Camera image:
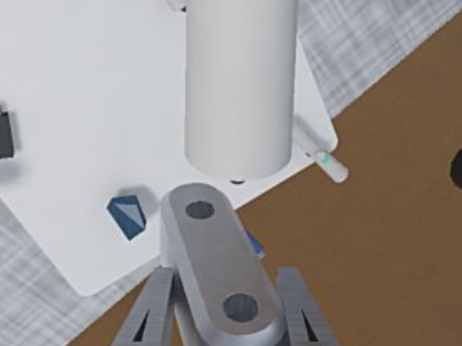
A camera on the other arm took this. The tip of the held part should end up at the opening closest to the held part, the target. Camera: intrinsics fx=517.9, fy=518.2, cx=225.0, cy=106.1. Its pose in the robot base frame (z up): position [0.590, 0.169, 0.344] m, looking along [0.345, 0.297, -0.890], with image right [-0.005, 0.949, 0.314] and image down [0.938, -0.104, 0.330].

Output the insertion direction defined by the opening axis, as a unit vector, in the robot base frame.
[0.99, 0.00, -0.14]
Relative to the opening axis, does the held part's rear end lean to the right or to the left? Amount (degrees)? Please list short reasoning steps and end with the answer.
Tip at (237, 180)
20 mm back along its center line: (241, 41)
If it were straight, that would be at (247, 42)
The difference has a component of 6.3 px to the left
At about 8.43 px/mm, that's 6.3 / 8.43 = 0.7 mm
Its rear end leans asin(0.7 / 20) = 2° that way, so its tip points to the right
=> 2 degrees left
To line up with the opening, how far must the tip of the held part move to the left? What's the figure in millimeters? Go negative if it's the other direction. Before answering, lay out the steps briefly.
Tip at (237, 180), opening at (240, 306)
Gap along the axis ≈ 25.2 mm
Pushed straight in, it lands at (227, 309)
Its miss has a component of 13.2 px to the left
Scale that way ≈ 6.26 px/mm
Offset = 13.2 / 6.26 = 2.1 mm
=> -2.1
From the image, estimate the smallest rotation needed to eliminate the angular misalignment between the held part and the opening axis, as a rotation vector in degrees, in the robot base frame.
[0, 1, -2]
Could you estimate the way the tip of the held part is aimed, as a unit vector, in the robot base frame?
[0.99, 0.03, -0.12]
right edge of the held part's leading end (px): (244, 180)
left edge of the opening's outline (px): (223, 305)
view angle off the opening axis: 41 degrees
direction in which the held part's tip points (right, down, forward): [-0.01, 0.89, 0.46]
